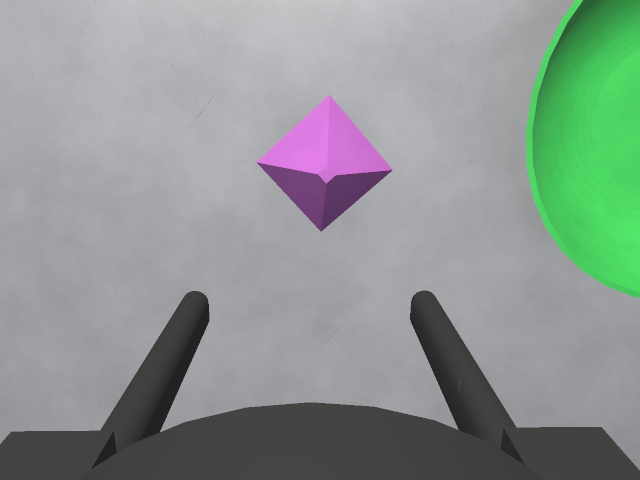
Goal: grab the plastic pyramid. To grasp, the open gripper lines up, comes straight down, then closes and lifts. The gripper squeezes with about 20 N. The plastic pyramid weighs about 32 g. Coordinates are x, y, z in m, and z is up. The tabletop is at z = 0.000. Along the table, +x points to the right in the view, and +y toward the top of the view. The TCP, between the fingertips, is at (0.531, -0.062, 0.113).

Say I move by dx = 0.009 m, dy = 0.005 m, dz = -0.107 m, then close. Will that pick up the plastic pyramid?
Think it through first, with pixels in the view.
Open fingertips: (262, 220) and (388, 220)
Their height above the table: 0.006 m
Way in: clear.
The fingers overlap it by 0.008 m from their tips.
They meet a corner or a slope.
That's too steep for friction to hold.
Answer: No.

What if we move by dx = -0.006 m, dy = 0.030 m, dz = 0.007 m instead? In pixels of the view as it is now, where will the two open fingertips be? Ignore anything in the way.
(181, 236) and (400, 236)

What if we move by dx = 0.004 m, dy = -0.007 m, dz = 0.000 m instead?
(221, 325) and (418, 324)

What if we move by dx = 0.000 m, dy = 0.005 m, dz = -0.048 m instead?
(230, 252) and (389, 252)

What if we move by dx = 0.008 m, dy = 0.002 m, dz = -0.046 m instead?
(248, 261) and (407, 261)

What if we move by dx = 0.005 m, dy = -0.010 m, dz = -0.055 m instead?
(245, 278) and (396, 277)

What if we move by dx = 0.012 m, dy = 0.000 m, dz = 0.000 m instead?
(243, 308) and (442, 307)

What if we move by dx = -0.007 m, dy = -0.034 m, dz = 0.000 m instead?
(196, 389) and (385, 388)
